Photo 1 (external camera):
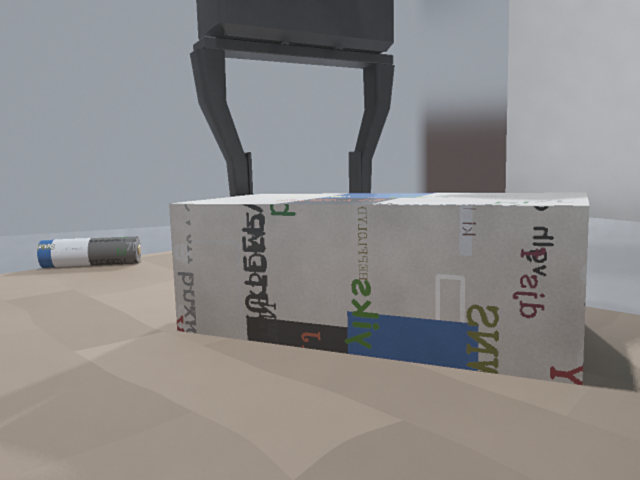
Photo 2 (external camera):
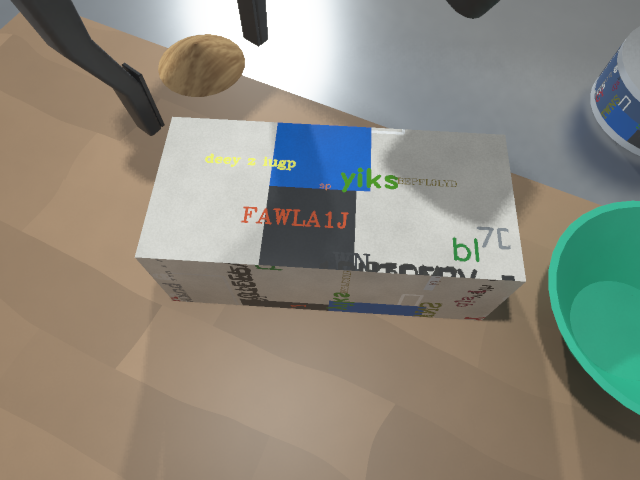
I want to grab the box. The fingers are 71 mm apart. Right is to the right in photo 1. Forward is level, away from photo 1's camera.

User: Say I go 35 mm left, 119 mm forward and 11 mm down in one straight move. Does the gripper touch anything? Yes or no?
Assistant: No
